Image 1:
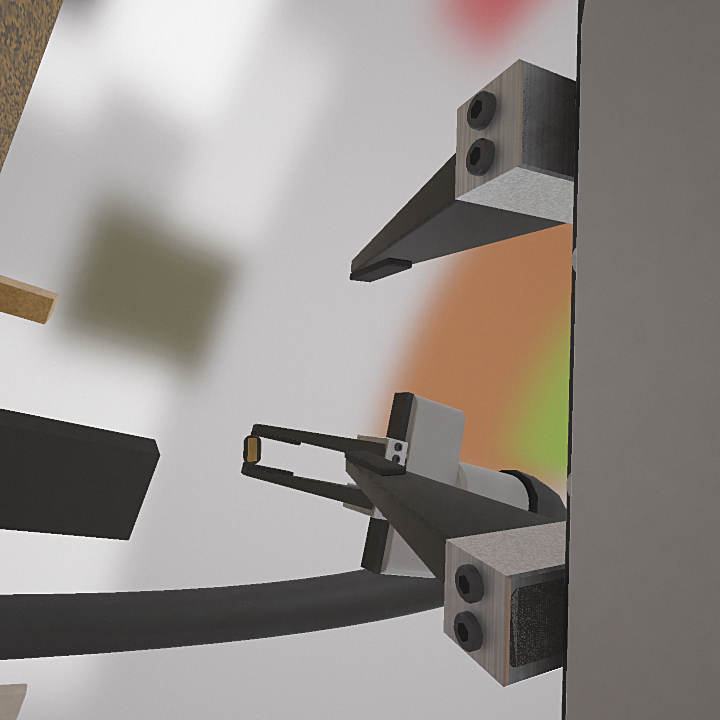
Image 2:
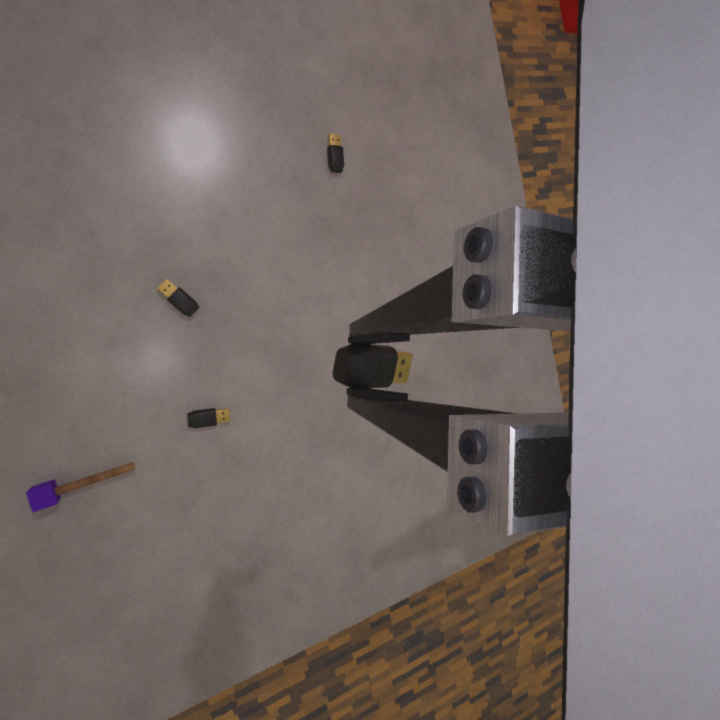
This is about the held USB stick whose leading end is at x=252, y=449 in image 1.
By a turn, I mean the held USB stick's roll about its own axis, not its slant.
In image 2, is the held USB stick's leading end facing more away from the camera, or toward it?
away
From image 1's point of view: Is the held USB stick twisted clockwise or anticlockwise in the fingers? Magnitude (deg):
anticlockwise, 13.6°
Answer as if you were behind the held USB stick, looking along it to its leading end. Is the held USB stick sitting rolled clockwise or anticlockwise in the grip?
clockwise
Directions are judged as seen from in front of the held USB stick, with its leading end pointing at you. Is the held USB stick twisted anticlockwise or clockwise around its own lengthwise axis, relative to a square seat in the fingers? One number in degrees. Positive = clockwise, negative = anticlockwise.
-13.6
